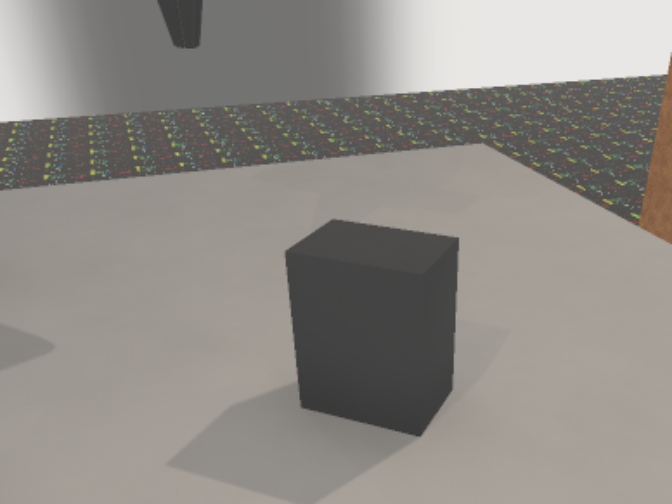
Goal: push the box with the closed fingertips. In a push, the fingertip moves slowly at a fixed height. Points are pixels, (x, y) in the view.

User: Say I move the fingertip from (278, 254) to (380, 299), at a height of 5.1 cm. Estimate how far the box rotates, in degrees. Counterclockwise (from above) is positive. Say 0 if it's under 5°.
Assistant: -25
